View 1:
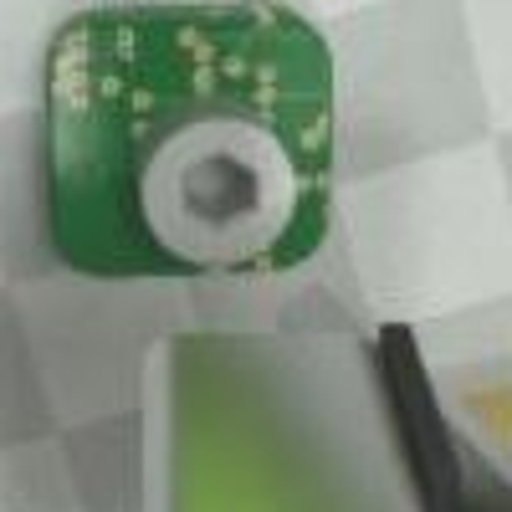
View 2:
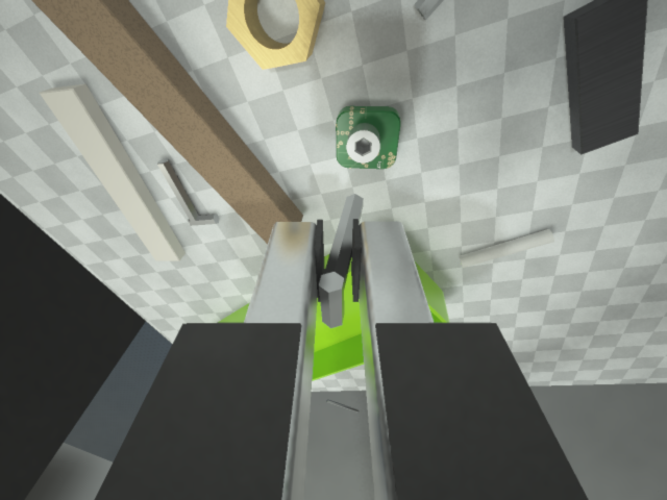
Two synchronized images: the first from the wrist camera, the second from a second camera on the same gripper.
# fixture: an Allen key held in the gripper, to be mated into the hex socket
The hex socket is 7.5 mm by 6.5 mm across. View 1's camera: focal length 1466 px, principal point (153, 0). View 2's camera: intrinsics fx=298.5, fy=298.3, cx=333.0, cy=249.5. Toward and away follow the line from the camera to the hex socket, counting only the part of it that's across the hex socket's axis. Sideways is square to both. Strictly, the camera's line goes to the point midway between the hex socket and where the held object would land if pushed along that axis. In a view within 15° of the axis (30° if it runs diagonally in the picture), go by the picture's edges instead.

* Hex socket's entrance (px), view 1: (219, 192)
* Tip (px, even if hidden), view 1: (317, 325)
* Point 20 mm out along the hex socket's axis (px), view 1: (251, 269)
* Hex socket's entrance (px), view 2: (363, 147)
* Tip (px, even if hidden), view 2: (355, 200)
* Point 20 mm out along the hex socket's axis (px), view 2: (361, 166)
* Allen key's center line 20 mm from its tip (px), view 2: (345, 236)
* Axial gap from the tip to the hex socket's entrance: 40 mm
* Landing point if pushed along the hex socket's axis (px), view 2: (359, 155)
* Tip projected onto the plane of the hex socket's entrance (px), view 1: (235, 155)
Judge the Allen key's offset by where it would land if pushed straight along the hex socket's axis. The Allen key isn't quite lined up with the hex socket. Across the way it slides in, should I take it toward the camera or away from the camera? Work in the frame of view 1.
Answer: away
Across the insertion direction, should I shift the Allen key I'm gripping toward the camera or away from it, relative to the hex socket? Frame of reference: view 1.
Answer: I should shift it away from the camera.
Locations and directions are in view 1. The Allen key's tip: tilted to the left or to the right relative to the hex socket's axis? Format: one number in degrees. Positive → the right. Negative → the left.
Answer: -7
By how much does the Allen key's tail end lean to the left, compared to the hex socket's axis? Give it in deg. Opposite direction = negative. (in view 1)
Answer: -7
